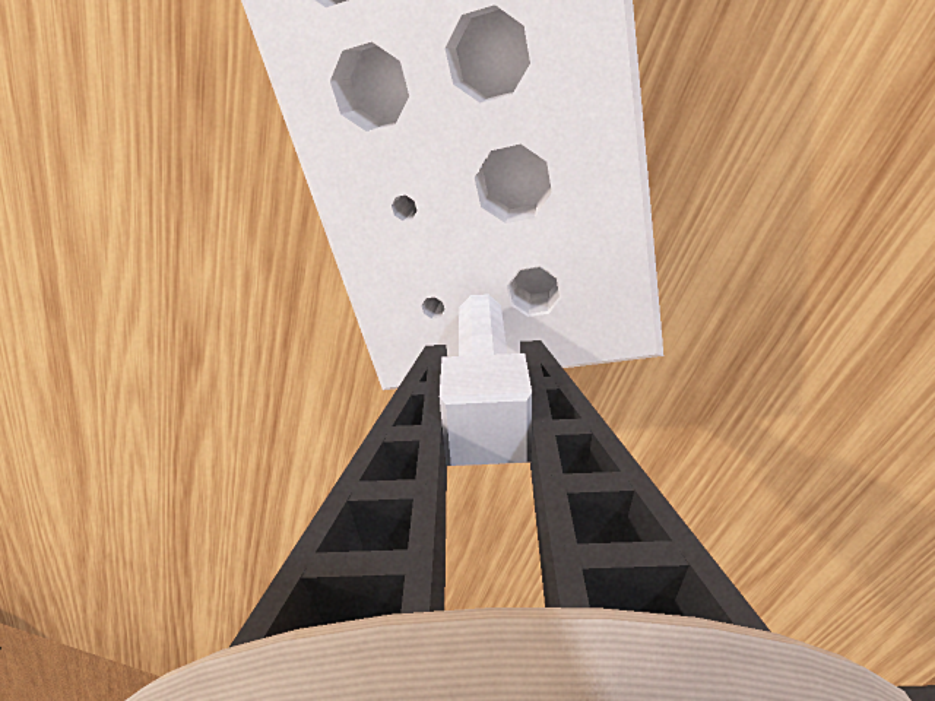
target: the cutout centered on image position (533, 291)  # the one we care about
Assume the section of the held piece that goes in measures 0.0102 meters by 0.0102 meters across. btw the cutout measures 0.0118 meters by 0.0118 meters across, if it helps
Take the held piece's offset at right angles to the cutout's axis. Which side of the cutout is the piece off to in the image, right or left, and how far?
Left, 11.6 mm
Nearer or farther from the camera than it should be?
farther
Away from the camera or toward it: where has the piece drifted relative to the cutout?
Away from it
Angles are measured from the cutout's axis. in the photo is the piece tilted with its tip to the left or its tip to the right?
left
